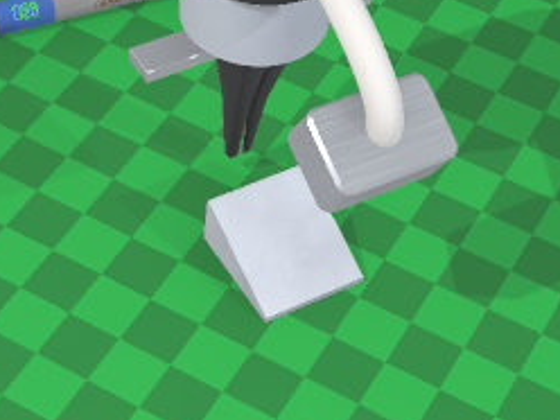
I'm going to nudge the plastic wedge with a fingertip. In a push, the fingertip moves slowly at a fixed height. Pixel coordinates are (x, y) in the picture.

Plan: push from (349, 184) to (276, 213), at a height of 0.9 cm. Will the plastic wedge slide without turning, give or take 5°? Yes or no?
No
